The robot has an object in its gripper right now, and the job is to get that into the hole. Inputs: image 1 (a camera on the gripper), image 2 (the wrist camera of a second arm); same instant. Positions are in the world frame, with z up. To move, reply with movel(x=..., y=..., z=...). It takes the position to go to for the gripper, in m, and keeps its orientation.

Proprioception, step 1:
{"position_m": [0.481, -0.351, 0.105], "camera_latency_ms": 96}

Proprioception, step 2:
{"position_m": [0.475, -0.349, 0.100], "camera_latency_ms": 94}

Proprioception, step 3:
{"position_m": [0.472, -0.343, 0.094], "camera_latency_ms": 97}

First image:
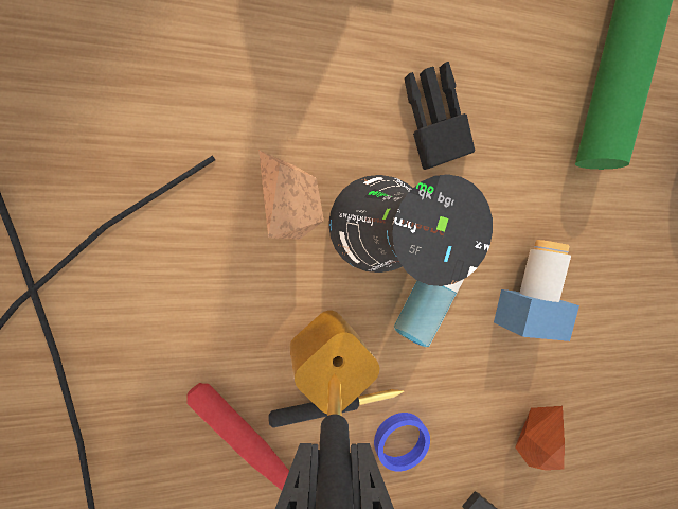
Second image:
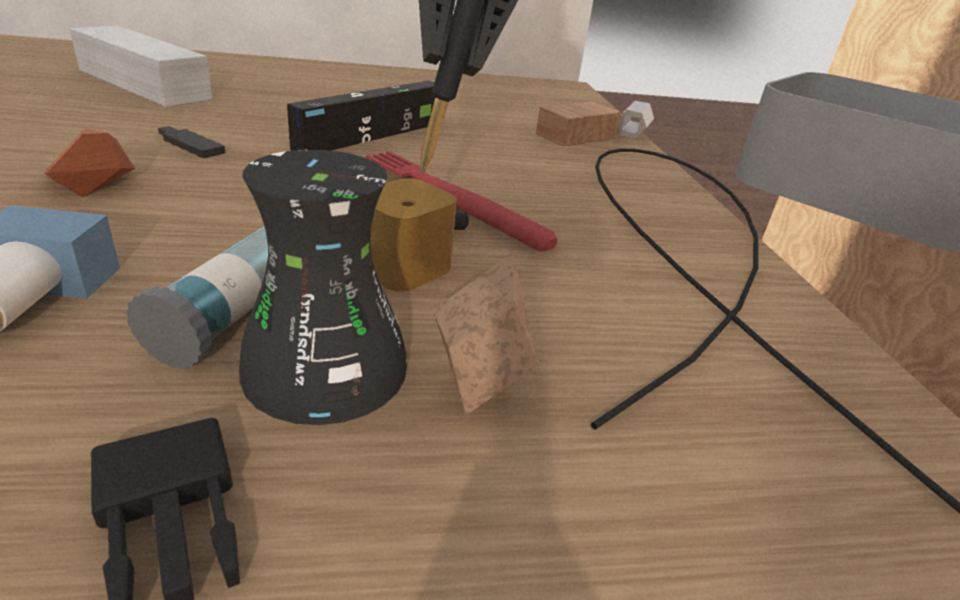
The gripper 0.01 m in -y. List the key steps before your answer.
Now at [0.472, -0.343, 0.094]
Move by [0.000, -0.010, 0.000]
x: 0.472 + 0.000 = 0.472
y: -0.343 - 0.010 = -0.353
z: 0.094 + 0.000 = 0.094
Final answer: movel(x=0.472, y=-0.353, z=0.094)

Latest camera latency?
97 ms

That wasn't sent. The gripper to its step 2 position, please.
movel(x=0.475, y=-0.349, z=0.100)

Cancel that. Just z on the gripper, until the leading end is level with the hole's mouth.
movel(x=0.472, y=-0.343, z=0.079)
